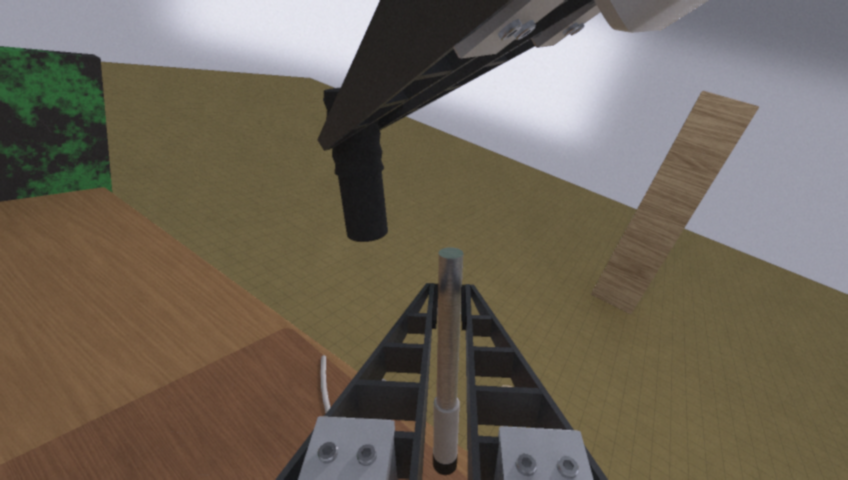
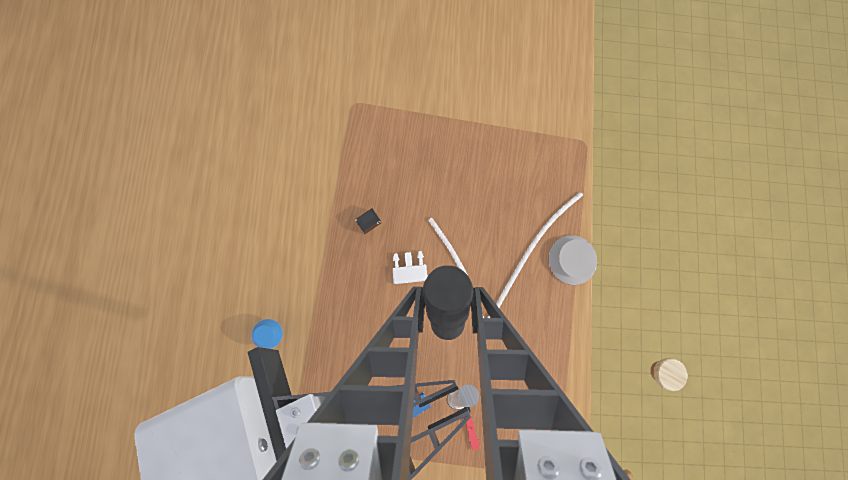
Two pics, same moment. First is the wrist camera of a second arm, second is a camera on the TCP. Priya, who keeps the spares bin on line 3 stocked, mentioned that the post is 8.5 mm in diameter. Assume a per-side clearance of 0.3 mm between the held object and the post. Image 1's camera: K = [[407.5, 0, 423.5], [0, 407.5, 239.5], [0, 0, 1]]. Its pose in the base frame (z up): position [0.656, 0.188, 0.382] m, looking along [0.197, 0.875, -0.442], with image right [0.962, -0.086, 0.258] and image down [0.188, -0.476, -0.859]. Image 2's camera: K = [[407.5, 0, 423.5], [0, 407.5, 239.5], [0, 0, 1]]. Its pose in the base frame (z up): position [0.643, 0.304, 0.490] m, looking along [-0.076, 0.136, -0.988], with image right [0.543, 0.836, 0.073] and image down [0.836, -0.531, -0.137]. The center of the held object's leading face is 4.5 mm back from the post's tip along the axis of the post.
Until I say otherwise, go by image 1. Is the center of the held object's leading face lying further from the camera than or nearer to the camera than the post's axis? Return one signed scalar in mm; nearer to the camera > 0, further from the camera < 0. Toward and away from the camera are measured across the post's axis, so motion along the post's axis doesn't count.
-7.6

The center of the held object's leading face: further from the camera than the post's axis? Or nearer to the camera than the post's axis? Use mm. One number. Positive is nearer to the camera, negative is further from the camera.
-7.6

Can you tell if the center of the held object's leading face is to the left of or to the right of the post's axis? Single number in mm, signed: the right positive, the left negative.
-28.7

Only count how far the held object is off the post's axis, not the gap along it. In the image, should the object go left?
No
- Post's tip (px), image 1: [450, 252]
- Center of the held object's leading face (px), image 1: [367, 233]
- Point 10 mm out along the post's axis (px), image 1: [451, 226]
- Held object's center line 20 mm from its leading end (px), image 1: [360, 178]
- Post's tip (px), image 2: [468, 395]
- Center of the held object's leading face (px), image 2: [447, 323]
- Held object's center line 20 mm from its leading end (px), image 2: [447, 310]
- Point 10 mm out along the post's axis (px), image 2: [470, 395]
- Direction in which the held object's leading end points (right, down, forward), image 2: [0.05, 0.42, 0.91]
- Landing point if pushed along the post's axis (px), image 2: [447, 324]
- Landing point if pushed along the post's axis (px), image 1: [368, 245]
